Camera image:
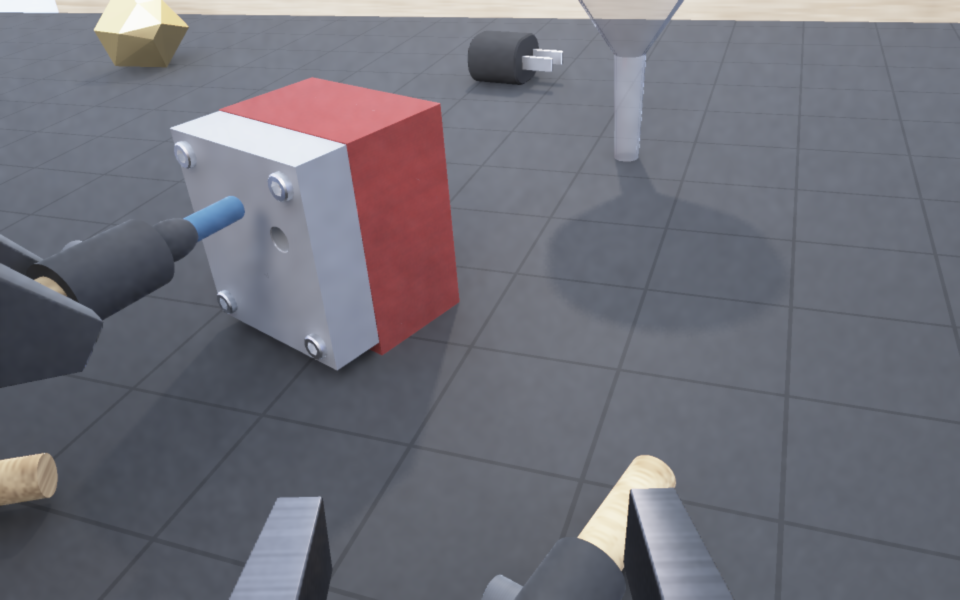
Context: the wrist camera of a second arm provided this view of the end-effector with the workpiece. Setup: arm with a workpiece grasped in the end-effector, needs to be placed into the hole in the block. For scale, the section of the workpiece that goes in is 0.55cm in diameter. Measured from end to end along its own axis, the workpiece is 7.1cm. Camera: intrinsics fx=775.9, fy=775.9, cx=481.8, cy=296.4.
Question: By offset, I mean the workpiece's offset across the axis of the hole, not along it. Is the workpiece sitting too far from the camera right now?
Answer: No

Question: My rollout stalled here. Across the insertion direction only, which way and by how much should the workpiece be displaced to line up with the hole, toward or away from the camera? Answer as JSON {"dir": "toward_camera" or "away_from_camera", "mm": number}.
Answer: {"dir": "away_from_camera", "mm": 5.0}

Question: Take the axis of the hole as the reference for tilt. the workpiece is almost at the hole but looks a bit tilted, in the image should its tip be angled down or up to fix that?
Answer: its tip should be angled down.

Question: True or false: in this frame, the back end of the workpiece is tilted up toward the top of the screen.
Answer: False

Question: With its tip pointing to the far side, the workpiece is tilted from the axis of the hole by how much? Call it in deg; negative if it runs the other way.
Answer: +11.8

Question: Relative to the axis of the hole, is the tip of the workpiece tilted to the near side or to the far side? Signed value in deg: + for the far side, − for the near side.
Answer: +11.8

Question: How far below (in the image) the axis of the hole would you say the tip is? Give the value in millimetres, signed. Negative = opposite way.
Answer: -10.6

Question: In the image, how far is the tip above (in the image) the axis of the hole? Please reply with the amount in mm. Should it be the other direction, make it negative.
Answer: +10.6
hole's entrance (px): [279, 239]
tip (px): [235, 207]
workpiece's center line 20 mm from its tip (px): [164, 243]
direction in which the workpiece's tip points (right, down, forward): [0.46, -0.45, 0.76]
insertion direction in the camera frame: [0.63, -0.44, 0.64]
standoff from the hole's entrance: 8.6 mm
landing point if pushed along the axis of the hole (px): [267, 193]
